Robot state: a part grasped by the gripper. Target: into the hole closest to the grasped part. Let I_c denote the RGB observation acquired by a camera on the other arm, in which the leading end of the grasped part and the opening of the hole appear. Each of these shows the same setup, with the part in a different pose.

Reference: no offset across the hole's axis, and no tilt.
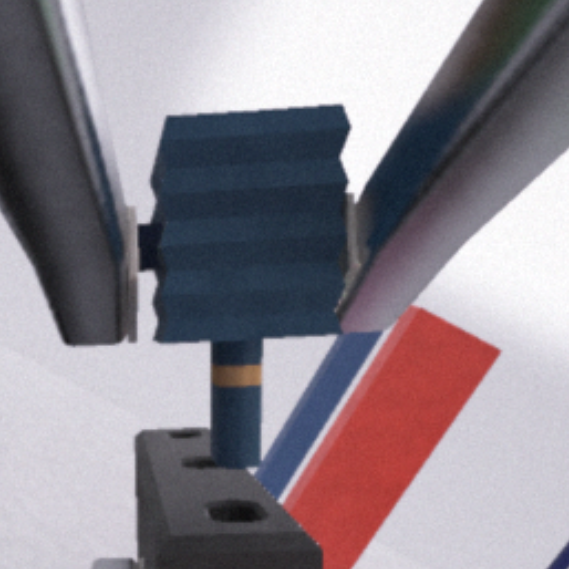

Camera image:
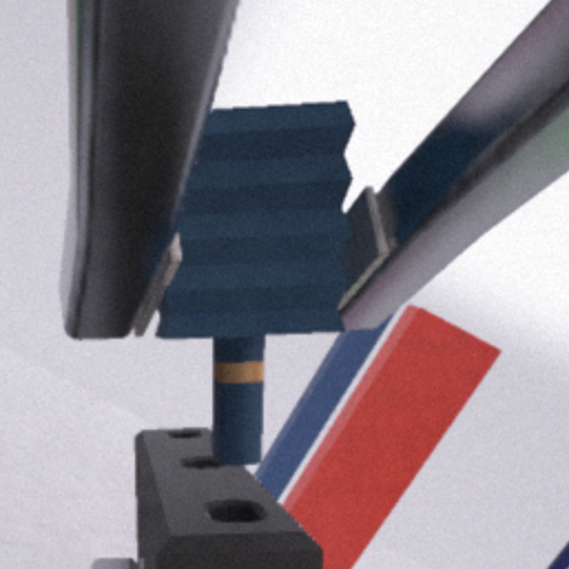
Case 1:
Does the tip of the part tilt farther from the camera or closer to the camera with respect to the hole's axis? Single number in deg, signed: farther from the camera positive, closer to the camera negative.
0.1

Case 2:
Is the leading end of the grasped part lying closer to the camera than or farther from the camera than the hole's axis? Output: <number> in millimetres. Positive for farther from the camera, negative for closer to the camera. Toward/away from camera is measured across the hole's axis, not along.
0
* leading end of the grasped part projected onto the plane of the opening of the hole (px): (235, 510)
